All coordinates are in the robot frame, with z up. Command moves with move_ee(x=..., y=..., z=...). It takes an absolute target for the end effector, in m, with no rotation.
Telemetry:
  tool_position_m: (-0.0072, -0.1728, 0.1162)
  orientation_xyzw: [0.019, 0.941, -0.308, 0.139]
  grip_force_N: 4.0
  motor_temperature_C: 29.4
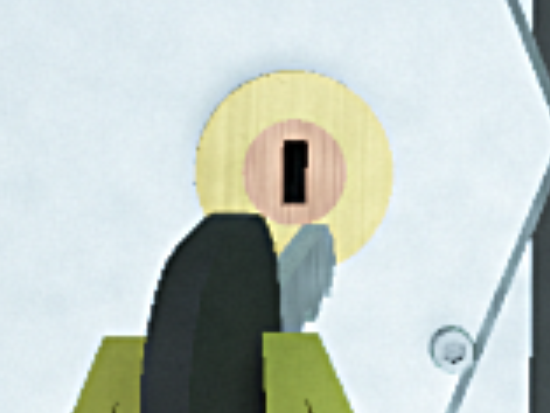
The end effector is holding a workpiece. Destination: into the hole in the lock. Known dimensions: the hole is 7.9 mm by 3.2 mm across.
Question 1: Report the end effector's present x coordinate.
-0.0072
